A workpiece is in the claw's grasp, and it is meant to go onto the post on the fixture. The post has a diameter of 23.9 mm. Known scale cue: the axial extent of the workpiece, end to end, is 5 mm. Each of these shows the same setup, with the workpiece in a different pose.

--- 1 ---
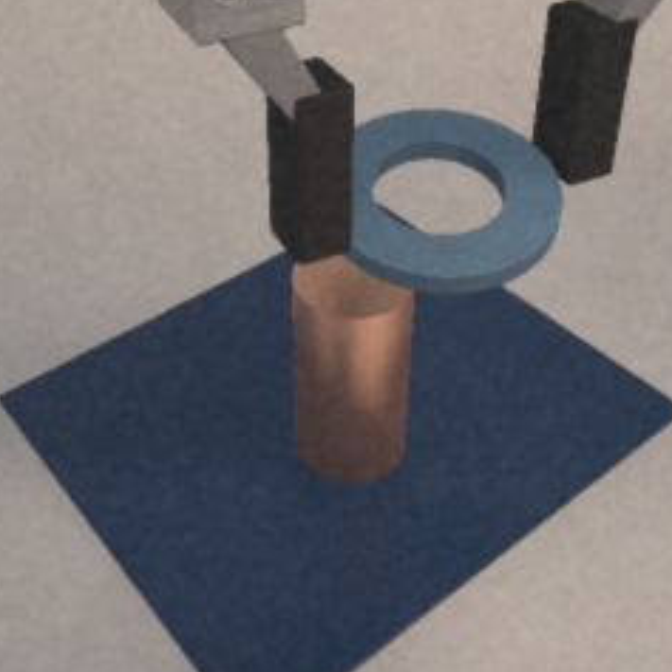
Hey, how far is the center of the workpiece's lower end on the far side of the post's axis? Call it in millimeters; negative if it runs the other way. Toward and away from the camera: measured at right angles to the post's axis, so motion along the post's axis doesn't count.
8.1

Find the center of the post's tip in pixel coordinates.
[353, 276]

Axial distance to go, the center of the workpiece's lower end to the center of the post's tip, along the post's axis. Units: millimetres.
12.7 mm

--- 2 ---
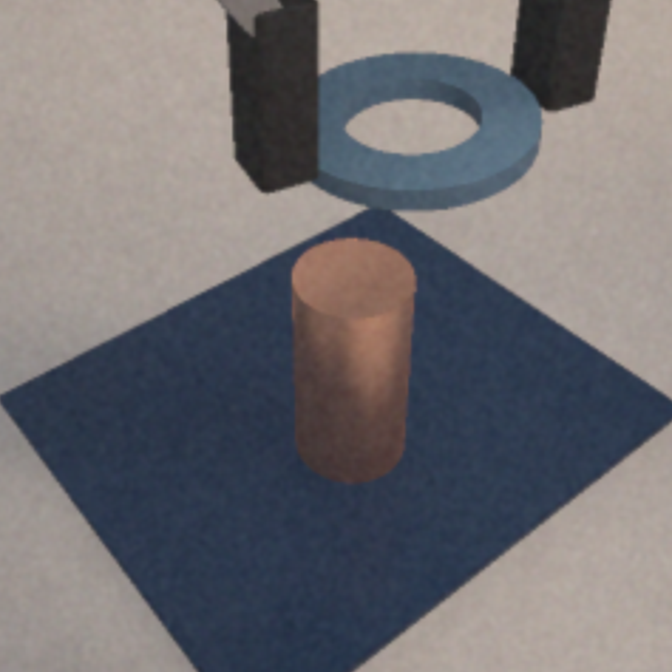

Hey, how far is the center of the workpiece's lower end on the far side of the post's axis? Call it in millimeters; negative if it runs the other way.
6.9

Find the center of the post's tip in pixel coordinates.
[353, 276]

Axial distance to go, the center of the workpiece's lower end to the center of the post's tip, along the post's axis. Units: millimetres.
28.4 mm

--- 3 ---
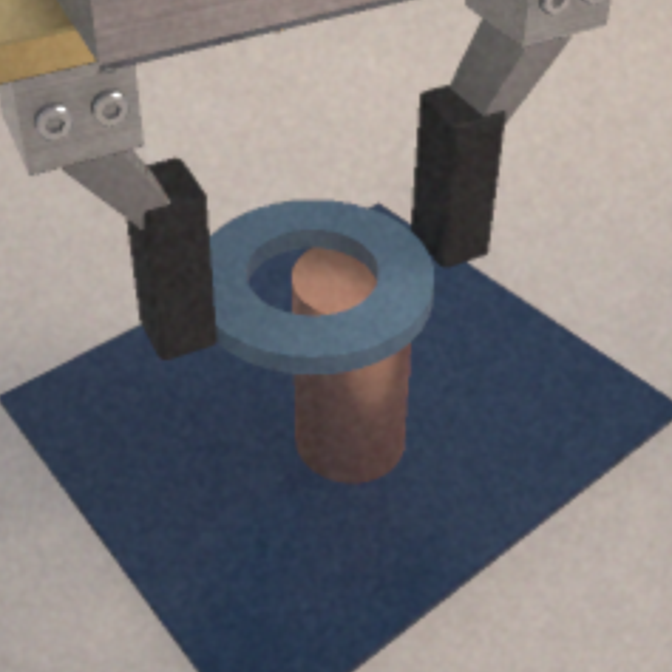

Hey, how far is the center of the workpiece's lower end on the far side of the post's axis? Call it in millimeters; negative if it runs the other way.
-4.0

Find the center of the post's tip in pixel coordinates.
[353, 276]

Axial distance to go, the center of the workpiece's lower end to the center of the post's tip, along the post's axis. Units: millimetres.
0.1 mm

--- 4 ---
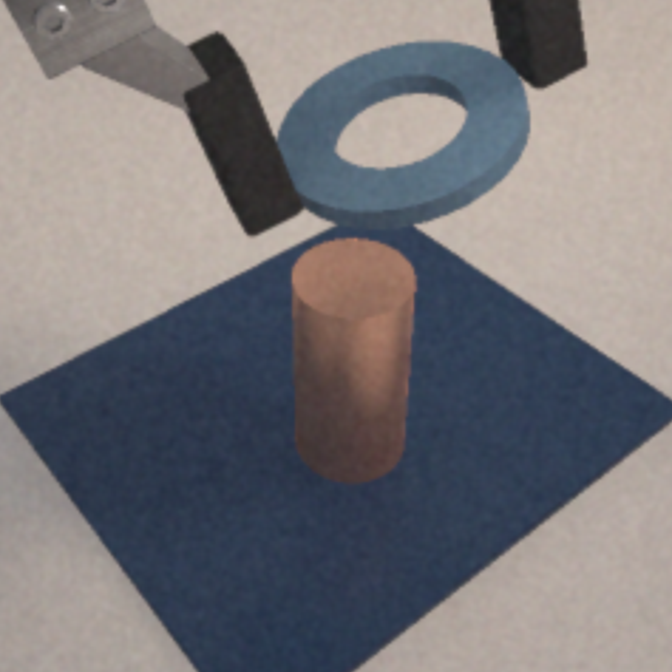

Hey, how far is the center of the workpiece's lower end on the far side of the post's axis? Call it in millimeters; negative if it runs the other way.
6.0

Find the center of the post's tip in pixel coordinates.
[353, 276]

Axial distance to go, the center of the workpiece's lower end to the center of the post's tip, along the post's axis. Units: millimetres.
28.3 mm

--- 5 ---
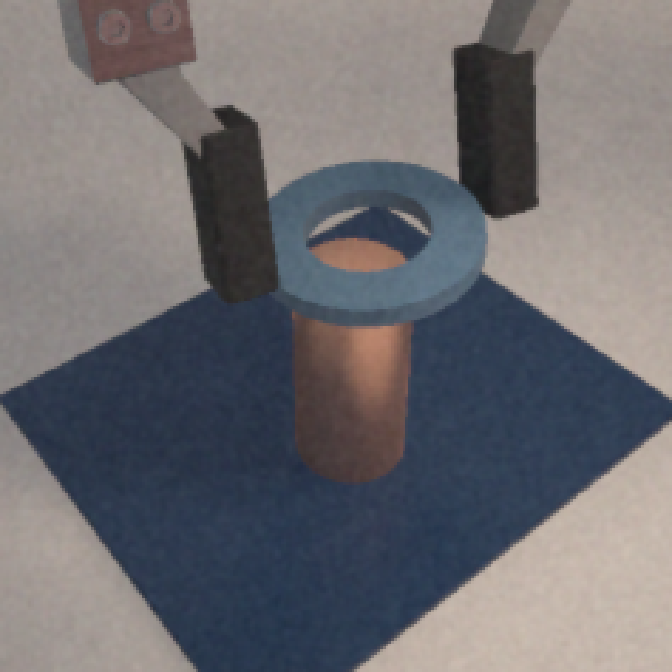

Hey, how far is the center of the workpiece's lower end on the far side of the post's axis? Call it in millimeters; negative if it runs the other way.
6.8

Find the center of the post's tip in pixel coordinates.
[353, 276]

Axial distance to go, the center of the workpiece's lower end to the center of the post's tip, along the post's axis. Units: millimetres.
2.1 mm

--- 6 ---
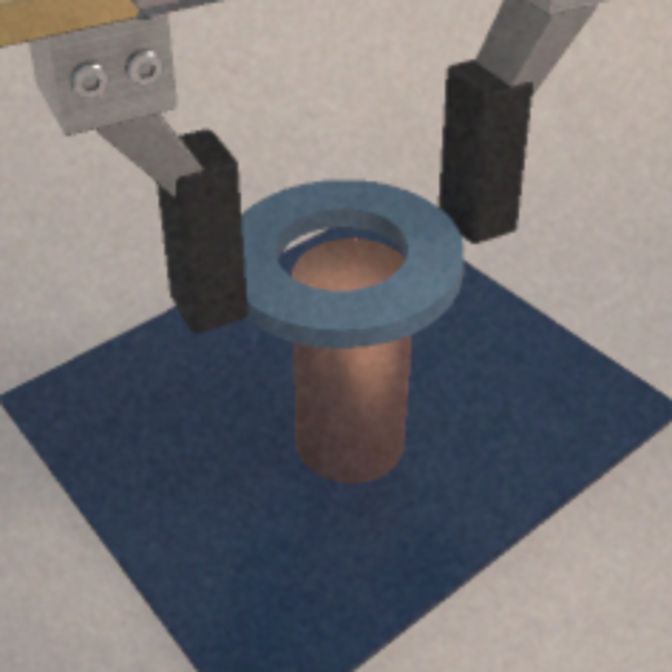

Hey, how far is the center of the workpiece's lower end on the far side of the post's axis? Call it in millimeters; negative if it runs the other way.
-1.0

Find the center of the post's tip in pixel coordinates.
[353, 276]

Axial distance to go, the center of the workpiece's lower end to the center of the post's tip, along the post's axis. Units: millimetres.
3.3 mm

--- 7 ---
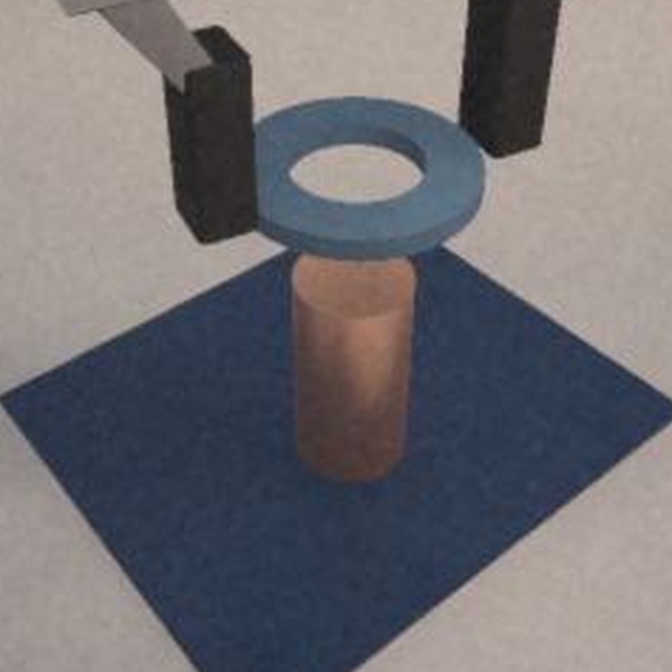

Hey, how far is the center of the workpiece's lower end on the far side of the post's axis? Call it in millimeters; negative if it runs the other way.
0.0

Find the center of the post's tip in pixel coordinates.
[353, 276]

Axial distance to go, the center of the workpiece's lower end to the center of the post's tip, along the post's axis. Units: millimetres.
22.4 mm

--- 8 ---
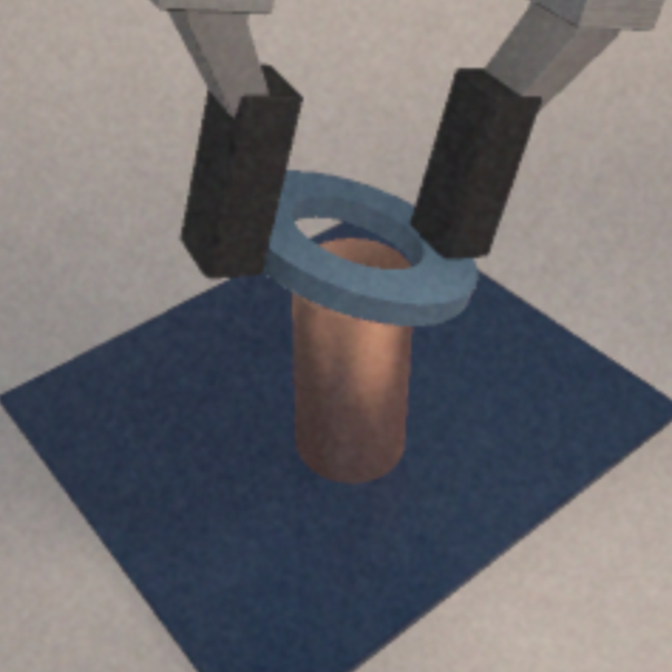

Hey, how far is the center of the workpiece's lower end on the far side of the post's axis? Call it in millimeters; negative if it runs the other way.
-5.9

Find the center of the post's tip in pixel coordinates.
[353, 276]

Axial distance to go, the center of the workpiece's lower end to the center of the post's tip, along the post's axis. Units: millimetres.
10.7 mm
